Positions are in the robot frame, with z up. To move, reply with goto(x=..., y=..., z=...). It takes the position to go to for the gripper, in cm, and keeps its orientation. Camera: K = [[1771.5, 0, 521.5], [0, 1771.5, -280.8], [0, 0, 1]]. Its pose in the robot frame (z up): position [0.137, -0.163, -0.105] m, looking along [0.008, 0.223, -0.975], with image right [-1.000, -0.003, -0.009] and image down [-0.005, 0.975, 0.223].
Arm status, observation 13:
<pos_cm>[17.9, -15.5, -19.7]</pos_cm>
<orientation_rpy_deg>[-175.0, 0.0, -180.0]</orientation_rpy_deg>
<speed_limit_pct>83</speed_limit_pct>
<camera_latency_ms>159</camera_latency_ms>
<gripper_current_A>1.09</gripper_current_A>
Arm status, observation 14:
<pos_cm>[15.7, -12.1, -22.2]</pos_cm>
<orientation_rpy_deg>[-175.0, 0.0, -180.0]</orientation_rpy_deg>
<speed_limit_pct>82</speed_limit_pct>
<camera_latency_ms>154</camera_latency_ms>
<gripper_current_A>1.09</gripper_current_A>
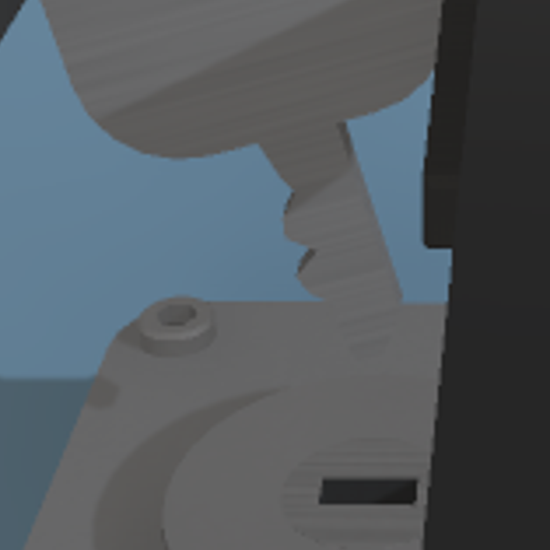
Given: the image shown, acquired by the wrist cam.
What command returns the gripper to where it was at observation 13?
goto(x=17.9, y=-15.5, z=-19.7)
